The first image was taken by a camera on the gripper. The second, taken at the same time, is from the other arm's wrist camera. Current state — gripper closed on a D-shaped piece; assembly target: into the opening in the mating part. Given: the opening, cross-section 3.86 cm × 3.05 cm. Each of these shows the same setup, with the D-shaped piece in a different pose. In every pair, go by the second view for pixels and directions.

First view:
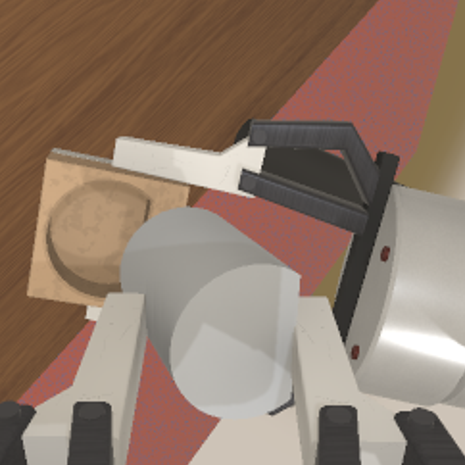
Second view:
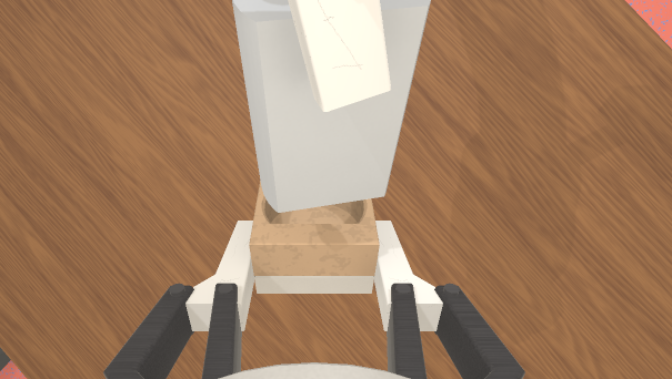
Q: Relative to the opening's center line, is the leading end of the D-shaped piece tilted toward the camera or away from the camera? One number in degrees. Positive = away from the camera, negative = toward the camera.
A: 11

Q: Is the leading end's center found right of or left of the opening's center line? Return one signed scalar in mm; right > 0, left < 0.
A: 3.2

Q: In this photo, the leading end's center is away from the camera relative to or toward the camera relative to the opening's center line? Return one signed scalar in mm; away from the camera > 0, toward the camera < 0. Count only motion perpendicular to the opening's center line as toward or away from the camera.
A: -21.7

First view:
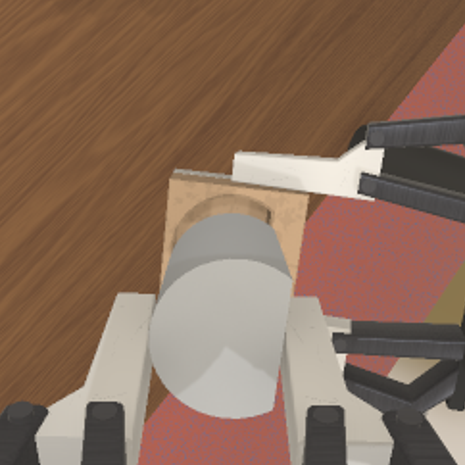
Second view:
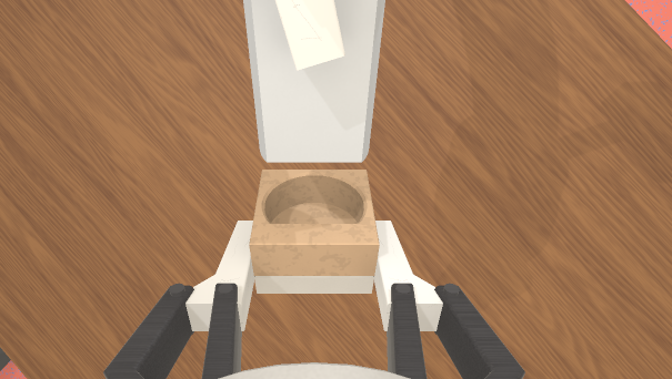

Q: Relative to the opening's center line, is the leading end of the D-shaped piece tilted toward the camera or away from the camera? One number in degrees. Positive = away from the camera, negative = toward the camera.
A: 0

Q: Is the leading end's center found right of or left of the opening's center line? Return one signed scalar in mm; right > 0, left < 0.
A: 0.0

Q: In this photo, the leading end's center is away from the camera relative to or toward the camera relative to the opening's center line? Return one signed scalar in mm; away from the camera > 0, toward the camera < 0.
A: 0.4

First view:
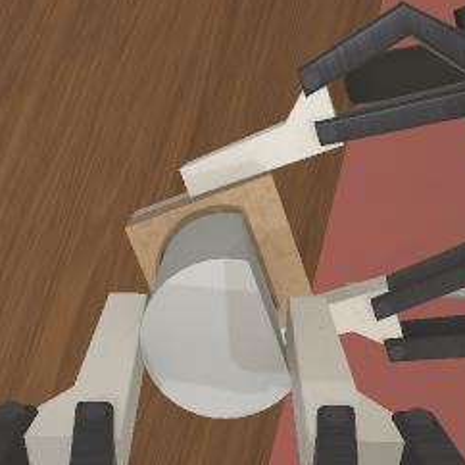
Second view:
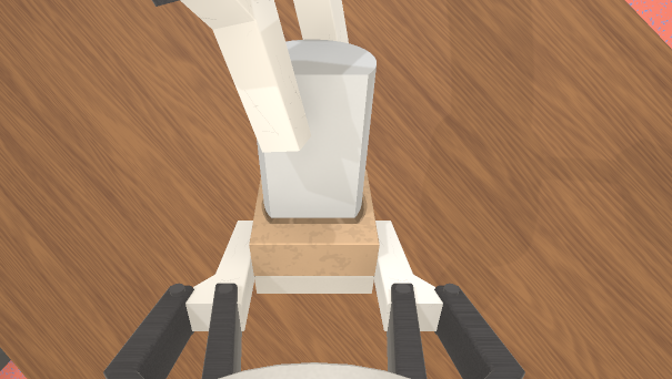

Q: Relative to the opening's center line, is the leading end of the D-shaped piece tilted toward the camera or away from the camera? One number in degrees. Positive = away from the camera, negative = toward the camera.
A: 0

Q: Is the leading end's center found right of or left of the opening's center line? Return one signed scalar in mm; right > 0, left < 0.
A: -0.6

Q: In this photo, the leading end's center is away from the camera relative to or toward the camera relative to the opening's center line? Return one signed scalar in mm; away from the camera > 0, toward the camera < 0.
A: 0.1

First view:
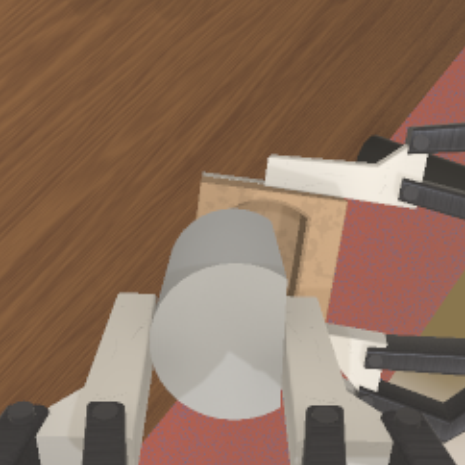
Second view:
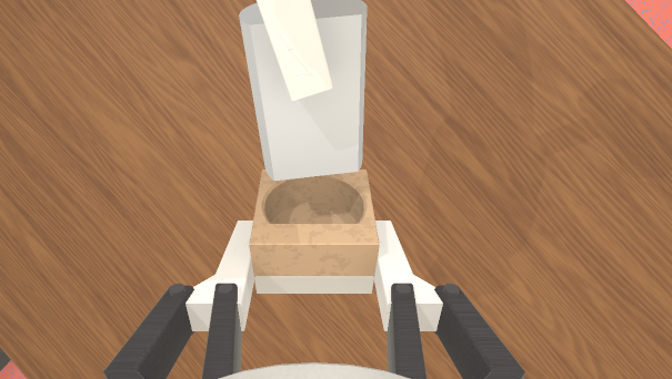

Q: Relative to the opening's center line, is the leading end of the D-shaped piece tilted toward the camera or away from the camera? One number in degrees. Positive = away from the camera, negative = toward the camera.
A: 0

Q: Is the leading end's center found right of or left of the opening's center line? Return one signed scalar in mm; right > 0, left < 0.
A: -0.4

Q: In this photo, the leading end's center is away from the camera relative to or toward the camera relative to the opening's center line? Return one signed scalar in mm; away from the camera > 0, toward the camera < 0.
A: 10.0

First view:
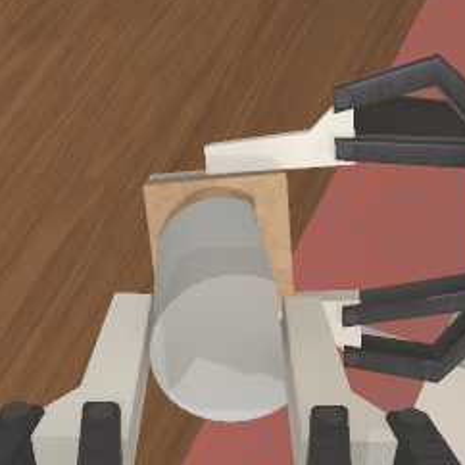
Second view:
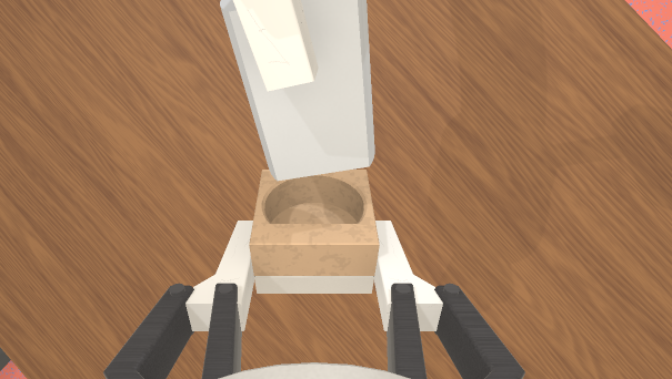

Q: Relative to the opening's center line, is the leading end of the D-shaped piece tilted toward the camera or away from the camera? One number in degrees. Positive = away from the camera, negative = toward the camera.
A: 3

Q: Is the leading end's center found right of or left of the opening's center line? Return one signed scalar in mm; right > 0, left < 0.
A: 2.3

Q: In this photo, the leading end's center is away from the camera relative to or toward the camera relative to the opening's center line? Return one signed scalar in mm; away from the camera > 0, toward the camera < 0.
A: -0.1

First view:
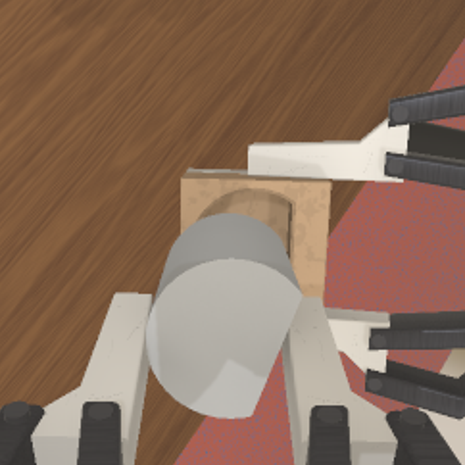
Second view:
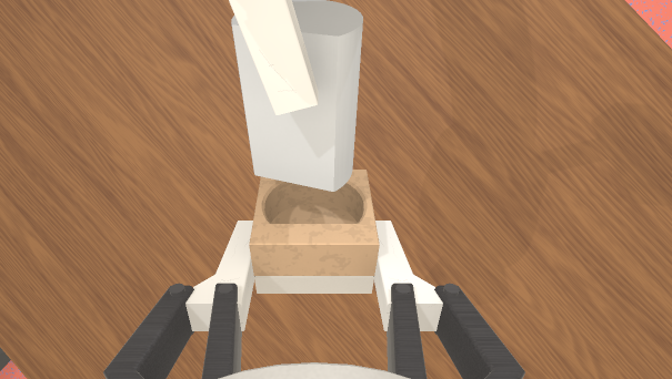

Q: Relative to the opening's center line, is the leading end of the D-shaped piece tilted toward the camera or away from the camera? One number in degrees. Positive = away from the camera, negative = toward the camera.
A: 2

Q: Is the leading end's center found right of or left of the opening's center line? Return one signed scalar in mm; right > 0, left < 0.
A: -4.0

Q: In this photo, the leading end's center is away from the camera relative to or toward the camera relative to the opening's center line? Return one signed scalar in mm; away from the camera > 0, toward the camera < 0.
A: 7.2
